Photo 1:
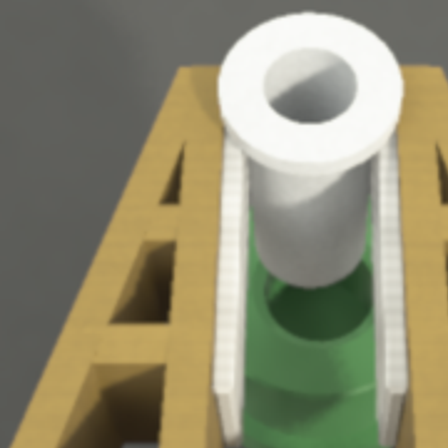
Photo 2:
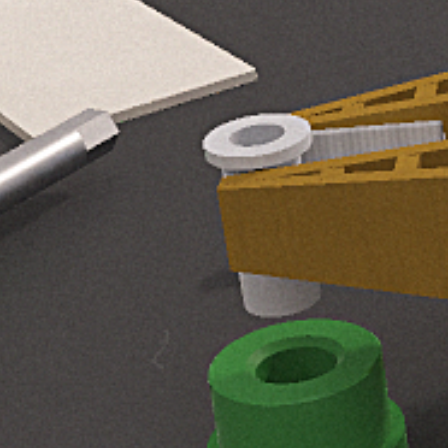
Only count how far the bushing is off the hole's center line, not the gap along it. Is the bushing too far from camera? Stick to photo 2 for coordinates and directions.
No

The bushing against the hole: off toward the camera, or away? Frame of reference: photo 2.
toward the camera
